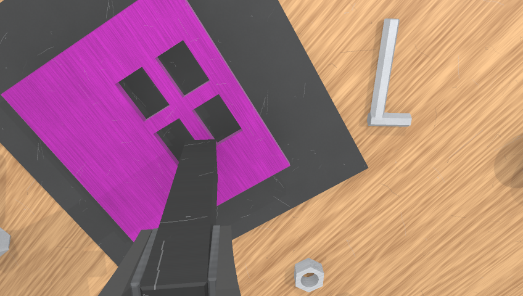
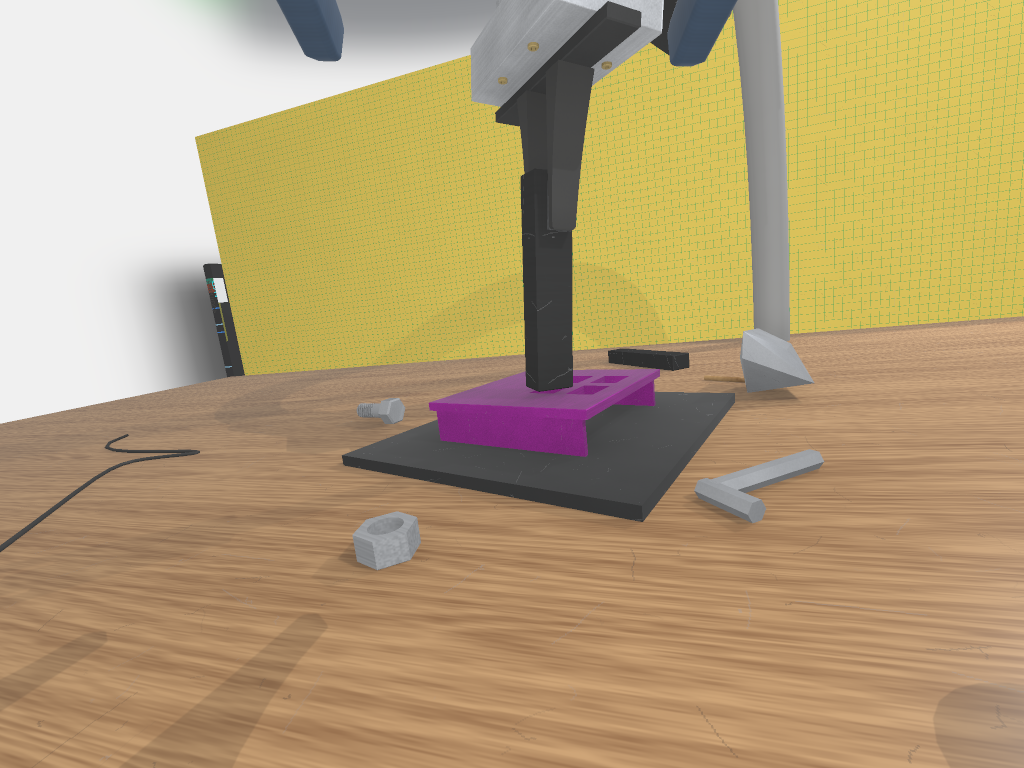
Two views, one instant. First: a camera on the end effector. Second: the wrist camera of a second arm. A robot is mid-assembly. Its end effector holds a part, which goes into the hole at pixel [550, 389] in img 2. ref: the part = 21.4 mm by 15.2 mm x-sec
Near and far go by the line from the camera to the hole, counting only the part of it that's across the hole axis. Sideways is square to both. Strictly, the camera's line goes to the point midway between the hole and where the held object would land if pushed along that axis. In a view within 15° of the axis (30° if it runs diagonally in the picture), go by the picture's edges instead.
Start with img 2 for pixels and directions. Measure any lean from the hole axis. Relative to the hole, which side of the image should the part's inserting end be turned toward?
Right
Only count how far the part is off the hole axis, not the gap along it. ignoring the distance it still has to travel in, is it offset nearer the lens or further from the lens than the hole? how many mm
nearer the lens, 14 mm
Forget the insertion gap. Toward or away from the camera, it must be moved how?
Away from the camera
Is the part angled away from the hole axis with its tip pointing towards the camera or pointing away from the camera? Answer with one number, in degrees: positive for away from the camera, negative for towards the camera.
2
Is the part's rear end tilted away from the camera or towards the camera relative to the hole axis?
towards
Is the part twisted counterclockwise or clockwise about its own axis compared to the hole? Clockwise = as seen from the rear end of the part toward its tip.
clockwise
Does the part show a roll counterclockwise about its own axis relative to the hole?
no
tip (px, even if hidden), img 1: [202, 158]
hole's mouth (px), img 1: [179, 143]
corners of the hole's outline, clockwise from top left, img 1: [153, 134], [179, 118], [204, 152], [178, 167]
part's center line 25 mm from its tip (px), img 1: [199, 177]
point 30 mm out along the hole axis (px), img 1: [166, 167]
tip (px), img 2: [549, 387]
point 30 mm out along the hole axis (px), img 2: [545, 338]
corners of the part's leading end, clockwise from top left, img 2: [527, 387], [558, 382], [571, 387], [539, 391]
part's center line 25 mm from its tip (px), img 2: [548, 342]
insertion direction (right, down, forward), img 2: [0.11, 0.98, 0.17]
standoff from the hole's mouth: 0.004 m
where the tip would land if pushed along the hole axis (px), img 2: [549, 394]
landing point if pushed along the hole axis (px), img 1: [203, 155]
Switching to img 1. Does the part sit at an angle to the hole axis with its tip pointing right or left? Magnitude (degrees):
3° left
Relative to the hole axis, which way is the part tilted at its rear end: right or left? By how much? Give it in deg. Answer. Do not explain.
3° right
